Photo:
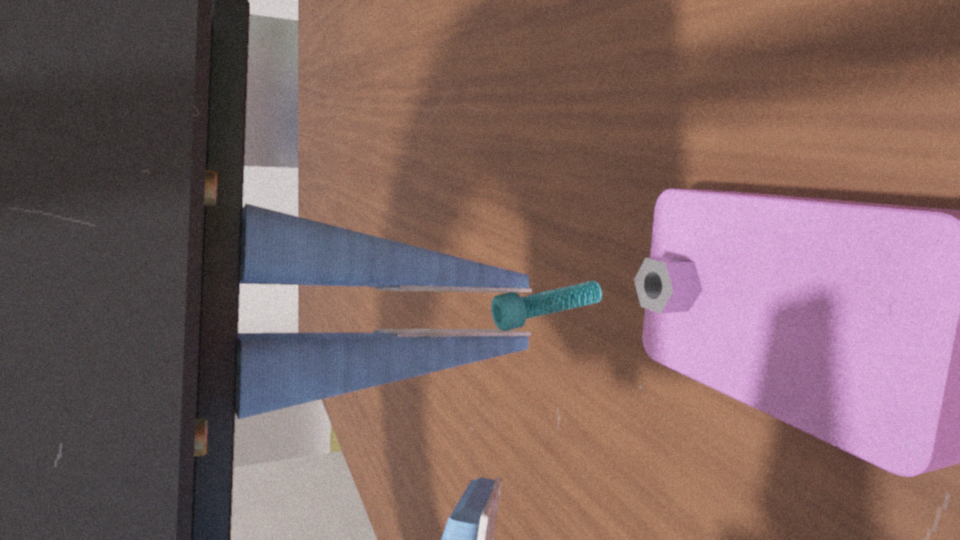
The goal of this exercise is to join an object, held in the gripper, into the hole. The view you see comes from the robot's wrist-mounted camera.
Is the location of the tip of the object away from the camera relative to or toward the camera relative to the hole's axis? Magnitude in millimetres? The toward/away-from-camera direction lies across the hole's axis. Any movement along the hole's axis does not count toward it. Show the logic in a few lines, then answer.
Leading end at (595, 291), hole at (652, 285)
Gap along the axis ≈ 16.5 mm
Pushed straight in, it lands at (654, 288)
Its miss has a component of 1.7 px toward the camera
Scale that way ≈ 2.86 px/mm
Offset = 1.7 / 2.86 = 0.6 mm
So: Toward, 0.6 mm
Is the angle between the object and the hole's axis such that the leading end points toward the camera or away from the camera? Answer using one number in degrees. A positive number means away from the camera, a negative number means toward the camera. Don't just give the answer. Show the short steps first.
Leading end at (595, 291)
20 mm back along its center line: (515, 309)
If it were straight, that would be at (515, 295)
The difference has a component of 2.2 px away from the camera
At about 2.19 px/mm, that's 2.2 / 2.19 = 1.0 mm
Its back end leans asin(1.0 / 20) = 3° that way, so its leading end points toward the camera
So: -3
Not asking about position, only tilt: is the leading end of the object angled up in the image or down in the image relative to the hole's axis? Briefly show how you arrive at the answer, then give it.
Leading end at (595, 291)
20 mm back along its center line: (515, 309)
If it were straight, that would be at (515, 295)
The difference has a component of 13.9 px down in the image
At about 4.78 px/mm, that's 13.9 / 4.78 = 2.9 mm
Its back end leans asin(2.9 / 20) = 8° that way, so its leading end points up in the image
So: Up
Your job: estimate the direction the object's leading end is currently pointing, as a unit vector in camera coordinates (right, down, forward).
[0.91, -0.18, 0.36]
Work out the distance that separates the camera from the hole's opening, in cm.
14.7 cm
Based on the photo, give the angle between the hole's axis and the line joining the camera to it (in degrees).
50°
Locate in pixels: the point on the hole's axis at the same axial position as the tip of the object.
(593, 288)
